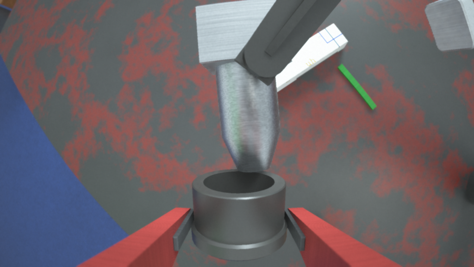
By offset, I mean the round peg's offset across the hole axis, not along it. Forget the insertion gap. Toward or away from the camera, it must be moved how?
Toward the camera
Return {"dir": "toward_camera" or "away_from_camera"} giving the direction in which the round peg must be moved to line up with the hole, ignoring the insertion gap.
{"dir": "toward_camera"}
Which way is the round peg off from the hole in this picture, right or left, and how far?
Right, 6.2 mm
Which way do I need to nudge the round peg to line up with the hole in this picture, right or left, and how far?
Left, 6.2 mm
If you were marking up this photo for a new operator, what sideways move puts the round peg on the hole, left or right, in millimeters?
Left, 6.2 mm
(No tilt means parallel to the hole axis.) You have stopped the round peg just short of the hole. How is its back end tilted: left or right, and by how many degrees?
Left, 5°
